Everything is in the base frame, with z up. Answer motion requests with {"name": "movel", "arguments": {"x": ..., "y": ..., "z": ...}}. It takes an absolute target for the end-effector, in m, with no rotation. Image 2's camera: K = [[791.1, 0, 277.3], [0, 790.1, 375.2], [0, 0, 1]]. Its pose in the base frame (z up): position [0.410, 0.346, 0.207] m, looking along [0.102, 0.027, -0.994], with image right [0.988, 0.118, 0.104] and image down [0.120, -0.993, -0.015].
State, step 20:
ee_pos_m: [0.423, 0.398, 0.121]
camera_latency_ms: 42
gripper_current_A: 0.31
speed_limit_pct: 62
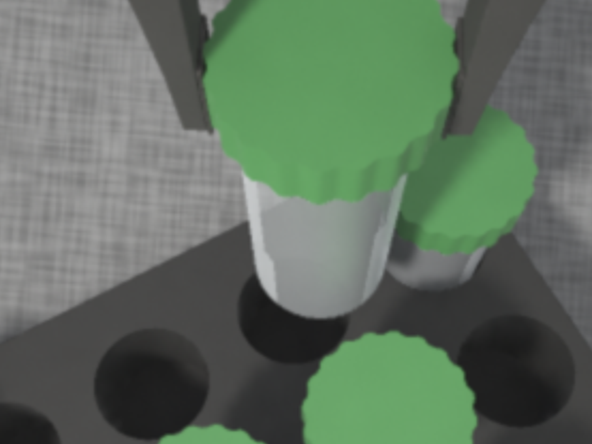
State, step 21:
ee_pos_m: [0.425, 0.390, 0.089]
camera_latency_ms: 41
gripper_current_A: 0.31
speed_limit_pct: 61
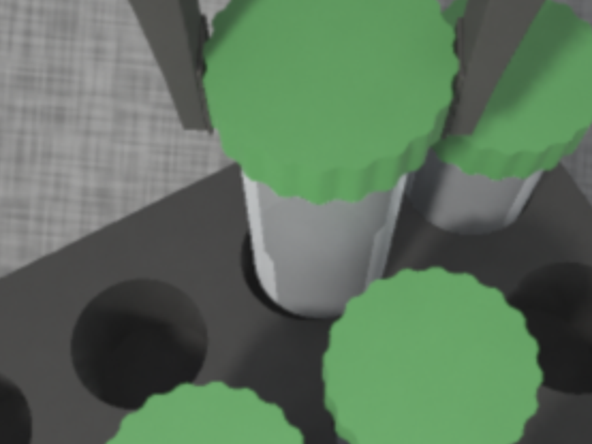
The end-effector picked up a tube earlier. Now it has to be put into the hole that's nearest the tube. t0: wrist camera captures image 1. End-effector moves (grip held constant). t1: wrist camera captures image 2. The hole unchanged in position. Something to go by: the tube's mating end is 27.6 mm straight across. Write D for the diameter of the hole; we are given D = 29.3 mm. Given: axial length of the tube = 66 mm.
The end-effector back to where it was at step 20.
{"name": "movel", "arguments": {"x": 0.423, "y": 0.398, "z": 0.121}}

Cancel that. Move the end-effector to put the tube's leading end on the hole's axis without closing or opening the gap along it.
{"name": "movel", "arguments": {"x": 0.422, "y": 0.391, "z": 0.088}}

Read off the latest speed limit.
61%
